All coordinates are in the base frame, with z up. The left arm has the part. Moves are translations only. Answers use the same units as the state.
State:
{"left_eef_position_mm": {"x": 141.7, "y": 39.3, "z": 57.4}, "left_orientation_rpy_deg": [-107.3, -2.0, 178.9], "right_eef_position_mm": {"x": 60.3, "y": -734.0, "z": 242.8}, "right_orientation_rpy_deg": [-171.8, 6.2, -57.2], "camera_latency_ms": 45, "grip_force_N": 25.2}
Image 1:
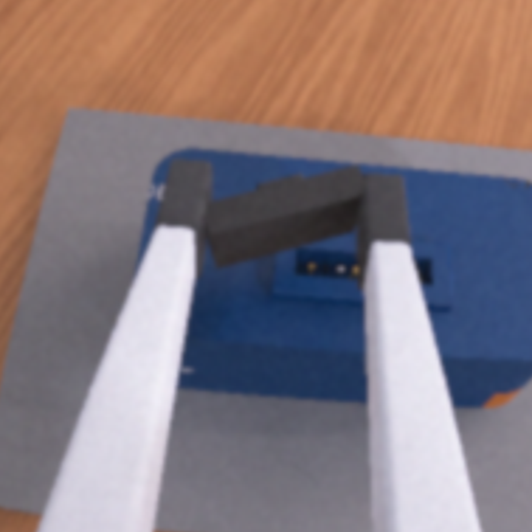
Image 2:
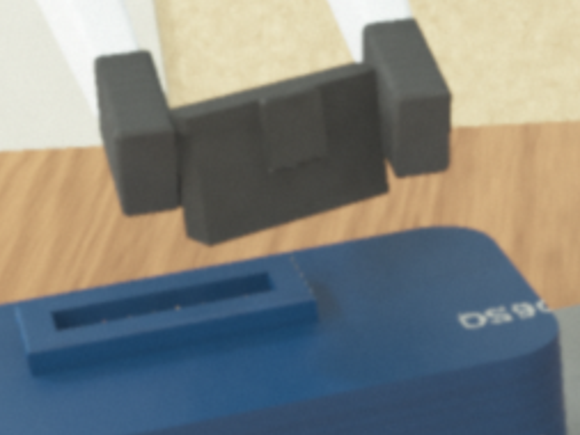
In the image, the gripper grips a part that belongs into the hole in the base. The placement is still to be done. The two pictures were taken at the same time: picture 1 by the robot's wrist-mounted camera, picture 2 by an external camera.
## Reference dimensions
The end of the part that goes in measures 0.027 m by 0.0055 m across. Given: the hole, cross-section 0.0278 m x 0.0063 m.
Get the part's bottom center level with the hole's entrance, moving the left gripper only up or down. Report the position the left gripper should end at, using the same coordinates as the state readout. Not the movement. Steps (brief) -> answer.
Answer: Now at {"x": 141.7, "y": 39.3, "z": 57.4}
Move by {"x": 0.0, "y": 0.0, "z": -8.3}
x: 141.7 + 0.0 = 141.7
y: 39.3 + 0.0 = 39.3
z: 57.4 - 8.3 = 49.1
Answer: {"x": 141.7, "y": 39.3, "z": 49.1}
